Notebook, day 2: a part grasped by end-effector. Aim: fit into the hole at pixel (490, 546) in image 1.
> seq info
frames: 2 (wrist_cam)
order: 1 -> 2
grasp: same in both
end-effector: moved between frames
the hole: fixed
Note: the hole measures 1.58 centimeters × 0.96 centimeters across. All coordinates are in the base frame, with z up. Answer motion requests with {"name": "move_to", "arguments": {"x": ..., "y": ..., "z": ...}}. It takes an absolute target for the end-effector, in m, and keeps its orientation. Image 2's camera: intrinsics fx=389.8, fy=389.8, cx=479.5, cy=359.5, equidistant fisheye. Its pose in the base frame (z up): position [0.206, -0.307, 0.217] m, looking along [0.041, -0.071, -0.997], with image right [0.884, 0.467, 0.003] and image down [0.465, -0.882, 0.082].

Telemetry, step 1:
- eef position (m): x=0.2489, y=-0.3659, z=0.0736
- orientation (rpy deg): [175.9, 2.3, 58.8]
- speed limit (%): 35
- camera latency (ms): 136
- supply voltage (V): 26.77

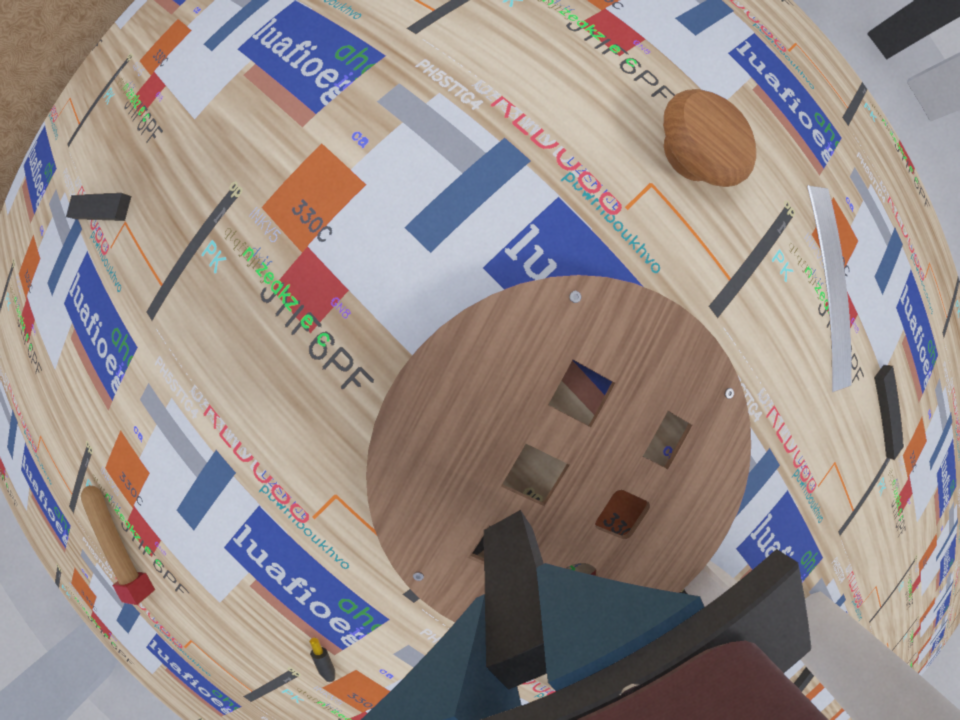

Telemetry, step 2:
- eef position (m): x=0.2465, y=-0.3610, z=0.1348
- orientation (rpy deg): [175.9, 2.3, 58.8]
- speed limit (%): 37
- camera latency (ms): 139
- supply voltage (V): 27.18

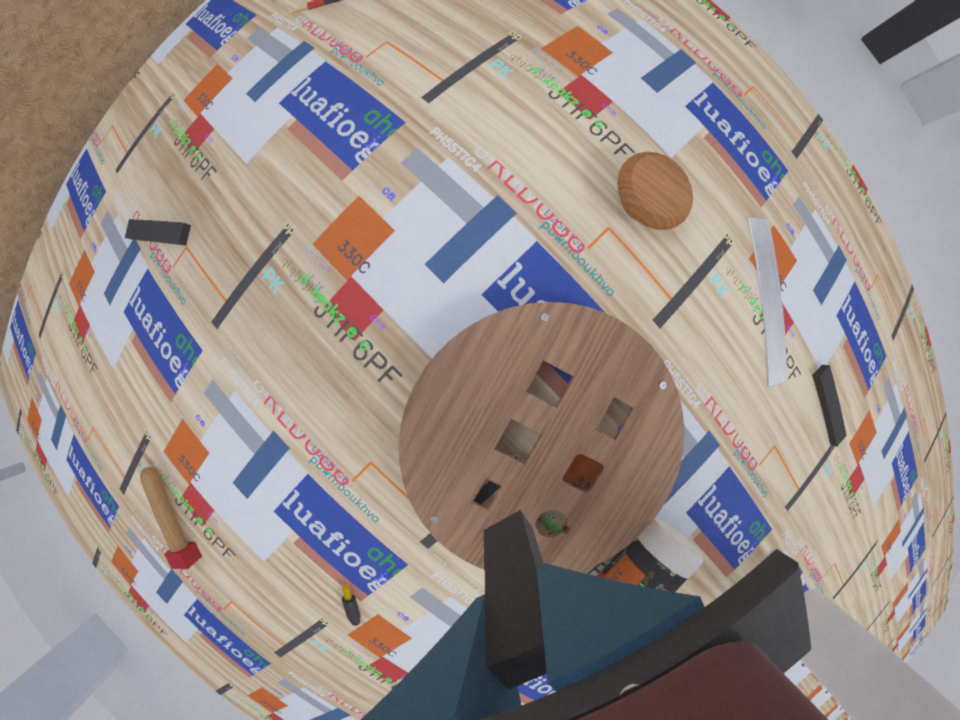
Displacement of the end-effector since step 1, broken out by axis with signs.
x=-0.0024, y=0.0049, z=0.0612

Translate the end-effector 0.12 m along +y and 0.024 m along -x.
{"name": "move_to", "arguments": {"x": 0.2225, "y": -0.2410, "z": 0.1348}}
